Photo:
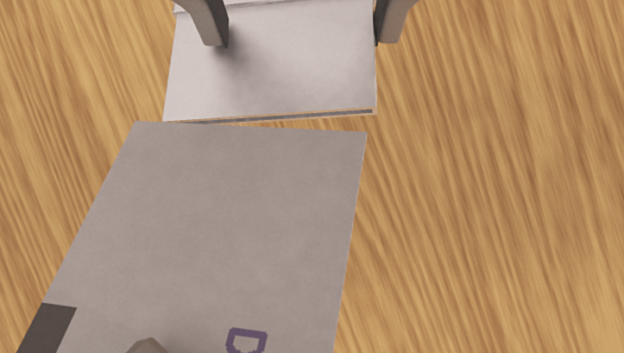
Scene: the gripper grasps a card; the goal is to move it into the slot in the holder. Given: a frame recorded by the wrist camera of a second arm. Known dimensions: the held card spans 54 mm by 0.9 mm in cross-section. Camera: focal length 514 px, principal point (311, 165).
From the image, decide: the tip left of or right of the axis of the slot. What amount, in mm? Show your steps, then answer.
Tip at (245, 126), slot at (267, 118)
Gap along the axis ≈ 11.8 mm
Pushed straight in, it lands at (249, 80)
Its miss has a component of 20.6 px left
Scale that way ≈ 4.07 px/mm
Offset = 20.6 / 4.07 = 5.1 mm
Answer: 5.1 mm left

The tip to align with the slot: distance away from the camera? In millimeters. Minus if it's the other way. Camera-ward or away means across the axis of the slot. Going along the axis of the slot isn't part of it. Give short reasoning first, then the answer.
Tip at (245, 126), slot at (267, 118)
Gap along the axis ≈ 11.8 mm
Pushed straight in, it lands at (249, 80)
Its miss has a component of 35.6 px closer to the camera
Scale that way ≈ 1.99 px/mm
Offset = 35.6 / 1.99 = 17.9 mm
Answer: 17.9

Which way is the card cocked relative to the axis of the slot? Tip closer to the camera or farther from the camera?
Farther

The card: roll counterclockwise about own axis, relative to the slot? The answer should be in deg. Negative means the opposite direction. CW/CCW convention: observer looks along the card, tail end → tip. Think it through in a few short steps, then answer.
Across its tip, its midline runs from (141, 121) to (360, 132)
Matched to the slot, that would run from (142, 122) to (360, 131)
So it's rolled about 1° clockwise
Answer: -1

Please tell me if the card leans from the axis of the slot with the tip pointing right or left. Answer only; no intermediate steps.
Right

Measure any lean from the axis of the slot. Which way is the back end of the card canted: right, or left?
It's canted left.

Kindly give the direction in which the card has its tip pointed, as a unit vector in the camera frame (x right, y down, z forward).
[0.18, -0.79, 0.58]

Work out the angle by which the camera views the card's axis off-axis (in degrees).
52
